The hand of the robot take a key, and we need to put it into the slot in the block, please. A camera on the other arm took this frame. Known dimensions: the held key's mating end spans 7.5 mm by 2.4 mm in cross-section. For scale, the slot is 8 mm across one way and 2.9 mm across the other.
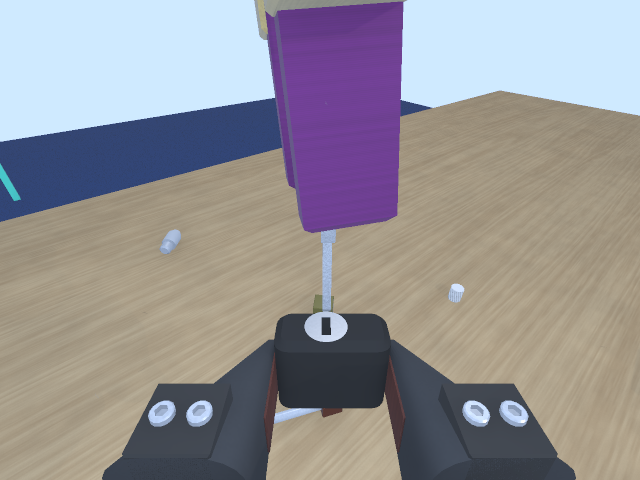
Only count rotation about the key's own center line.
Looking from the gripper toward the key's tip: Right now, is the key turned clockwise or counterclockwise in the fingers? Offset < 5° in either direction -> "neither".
clockwise
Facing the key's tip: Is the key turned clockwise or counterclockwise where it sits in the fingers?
counterclockwise
